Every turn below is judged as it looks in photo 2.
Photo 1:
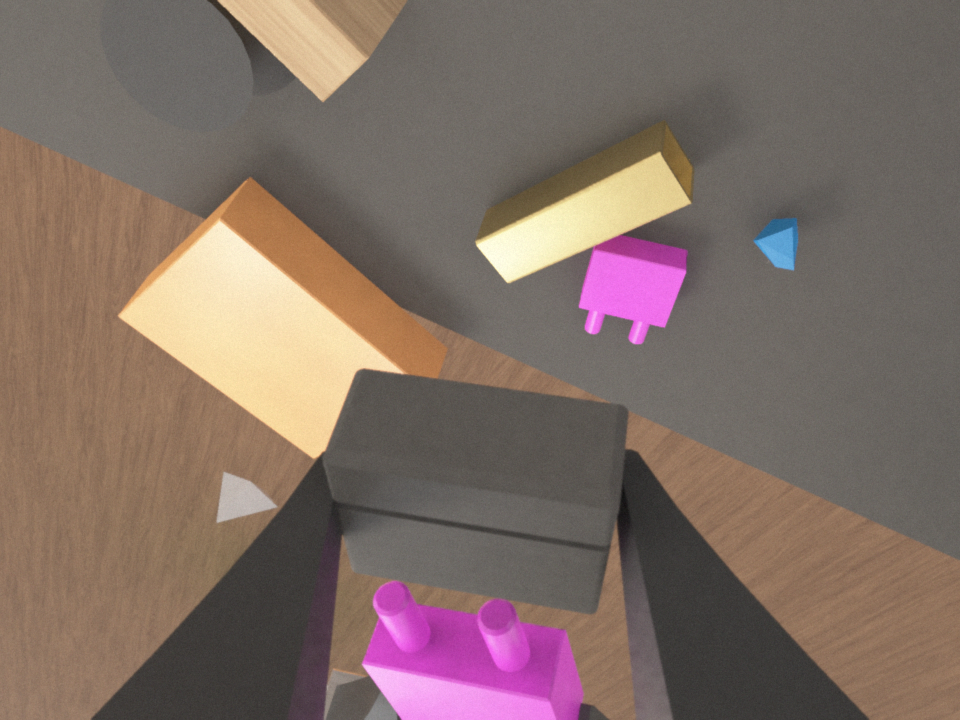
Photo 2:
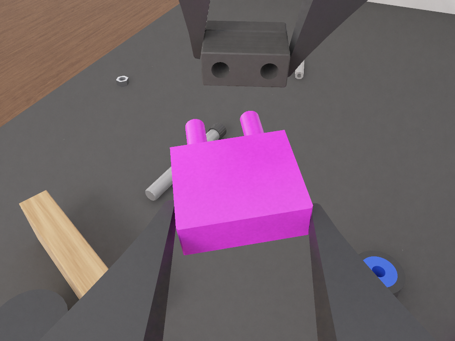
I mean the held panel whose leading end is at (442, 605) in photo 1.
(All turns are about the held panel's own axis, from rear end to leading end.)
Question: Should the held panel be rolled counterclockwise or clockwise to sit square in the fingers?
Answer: clockwise
